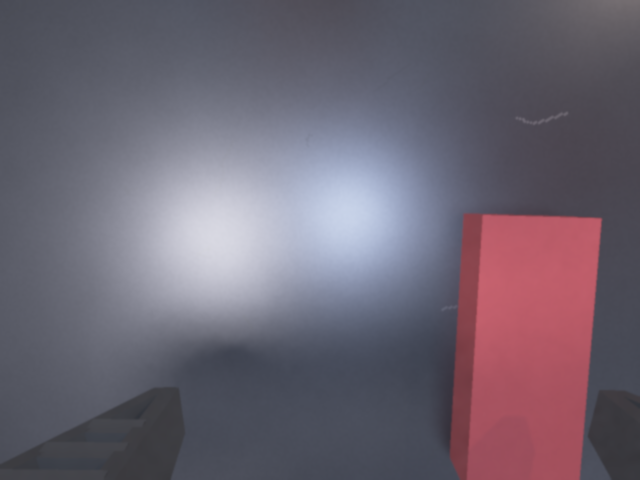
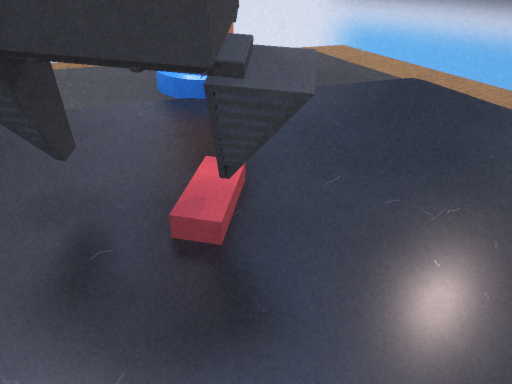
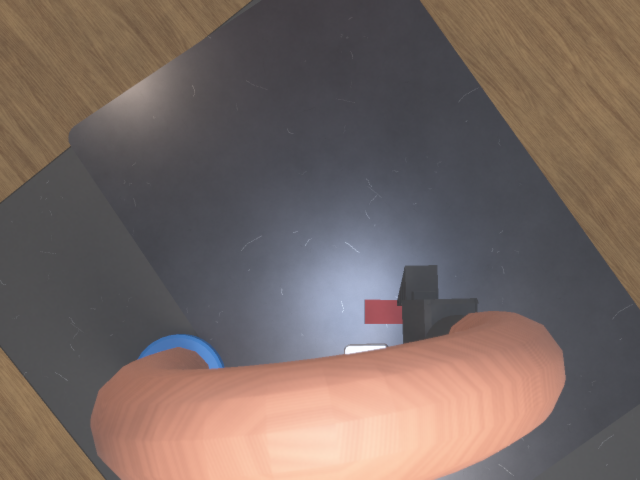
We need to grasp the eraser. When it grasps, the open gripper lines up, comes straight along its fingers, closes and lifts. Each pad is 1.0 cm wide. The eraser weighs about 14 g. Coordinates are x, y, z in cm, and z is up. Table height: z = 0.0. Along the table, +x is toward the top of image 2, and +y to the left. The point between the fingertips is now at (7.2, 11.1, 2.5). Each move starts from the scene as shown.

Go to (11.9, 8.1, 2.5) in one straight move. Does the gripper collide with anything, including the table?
No

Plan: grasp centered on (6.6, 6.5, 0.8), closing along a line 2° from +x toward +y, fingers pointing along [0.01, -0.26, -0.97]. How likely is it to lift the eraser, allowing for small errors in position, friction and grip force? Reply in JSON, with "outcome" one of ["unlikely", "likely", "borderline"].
{"outcome": "unlikely"}

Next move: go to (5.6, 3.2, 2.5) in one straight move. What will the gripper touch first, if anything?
Nothing

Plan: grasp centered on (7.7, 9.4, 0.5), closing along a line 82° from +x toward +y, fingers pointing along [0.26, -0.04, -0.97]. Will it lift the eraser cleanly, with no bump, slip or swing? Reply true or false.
true

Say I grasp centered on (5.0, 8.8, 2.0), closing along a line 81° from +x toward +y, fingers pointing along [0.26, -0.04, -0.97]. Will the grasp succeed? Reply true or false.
false

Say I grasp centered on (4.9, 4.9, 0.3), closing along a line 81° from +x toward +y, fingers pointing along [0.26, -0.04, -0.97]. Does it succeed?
No.

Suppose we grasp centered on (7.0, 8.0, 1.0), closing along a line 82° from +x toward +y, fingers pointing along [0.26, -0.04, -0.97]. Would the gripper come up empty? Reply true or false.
false

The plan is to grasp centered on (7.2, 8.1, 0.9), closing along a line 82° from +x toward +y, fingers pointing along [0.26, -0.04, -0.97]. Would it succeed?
Yes

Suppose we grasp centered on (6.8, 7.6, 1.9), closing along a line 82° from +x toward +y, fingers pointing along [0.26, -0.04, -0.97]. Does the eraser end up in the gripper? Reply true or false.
false

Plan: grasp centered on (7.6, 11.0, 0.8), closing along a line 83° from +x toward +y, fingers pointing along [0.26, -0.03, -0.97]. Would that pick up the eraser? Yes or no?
No

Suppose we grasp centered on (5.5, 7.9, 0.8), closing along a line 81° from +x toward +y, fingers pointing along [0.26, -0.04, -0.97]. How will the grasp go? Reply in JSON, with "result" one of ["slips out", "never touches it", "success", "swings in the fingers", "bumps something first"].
{"result": "success"}

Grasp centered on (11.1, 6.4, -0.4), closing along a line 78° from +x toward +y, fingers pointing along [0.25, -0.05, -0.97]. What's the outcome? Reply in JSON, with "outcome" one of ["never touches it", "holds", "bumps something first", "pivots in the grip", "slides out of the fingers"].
{"outcome": "bumps something first"}

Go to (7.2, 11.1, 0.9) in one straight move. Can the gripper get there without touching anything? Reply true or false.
false
